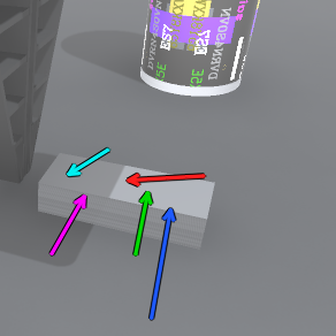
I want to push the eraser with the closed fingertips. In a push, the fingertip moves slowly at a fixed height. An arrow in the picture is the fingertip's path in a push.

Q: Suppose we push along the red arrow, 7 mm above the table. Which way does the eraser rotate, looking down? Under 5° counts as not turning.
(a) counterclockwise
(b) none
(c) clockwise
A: b
